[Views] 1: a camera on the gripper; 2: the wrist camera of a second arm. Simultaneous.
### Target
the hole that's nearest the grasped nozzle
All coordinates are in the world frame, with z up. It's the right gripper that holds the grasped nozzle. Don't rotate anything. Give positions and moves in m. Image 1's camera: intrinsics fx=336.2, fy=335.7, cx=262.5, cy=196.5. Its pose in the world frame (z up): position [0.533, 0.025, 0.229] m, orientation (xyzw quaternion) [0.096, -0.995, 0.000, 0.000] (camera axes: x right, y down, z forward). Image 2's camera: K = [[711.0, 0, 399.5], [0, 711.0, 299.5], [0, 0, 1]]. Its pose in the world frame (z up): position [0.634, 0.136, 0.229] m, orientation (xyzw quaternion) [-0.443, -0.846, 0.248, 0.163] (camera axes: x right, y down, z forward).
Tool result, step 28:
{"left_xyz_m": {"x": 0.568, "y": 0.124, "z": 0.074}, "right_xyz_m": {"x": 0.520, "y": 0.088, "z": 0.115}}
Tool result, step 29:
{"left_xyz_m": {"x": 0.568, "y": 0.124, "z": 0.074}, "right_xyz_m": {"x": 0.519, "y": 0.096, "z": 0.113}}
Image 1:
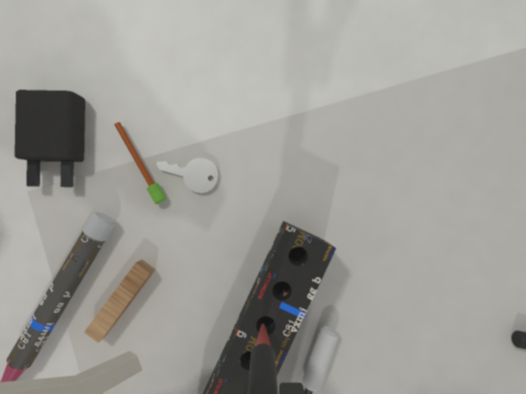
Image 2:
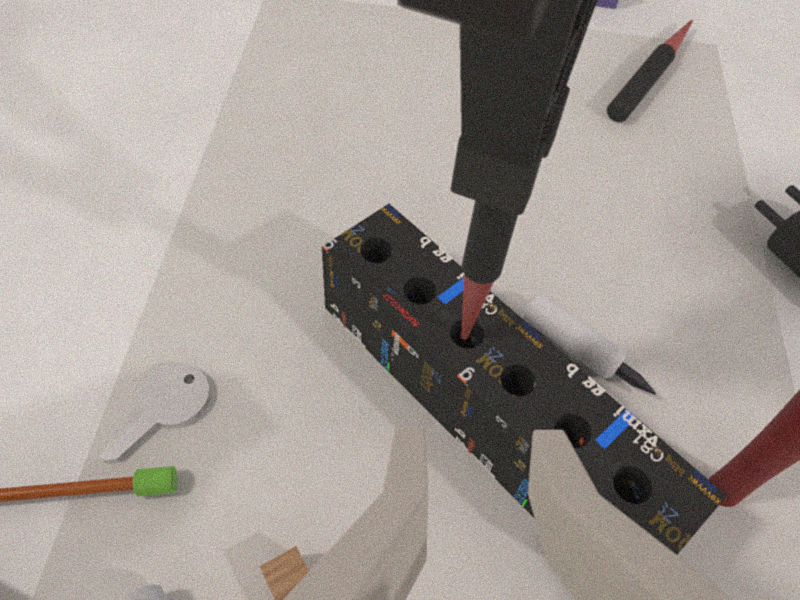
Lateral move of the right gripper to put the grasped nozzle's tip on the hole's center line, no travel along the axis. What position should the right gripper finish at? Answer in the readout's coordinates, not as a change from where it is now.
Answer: {"x": 0.517, "y": 0.096, "z": 0.113}
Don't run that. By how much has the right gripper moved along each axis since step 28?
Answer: {"x": -0.001, "y": 0.008, "z": -0.002}
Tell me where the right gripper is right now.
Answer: {"x": 0.519, "y": 0.096, "z": 0.113}
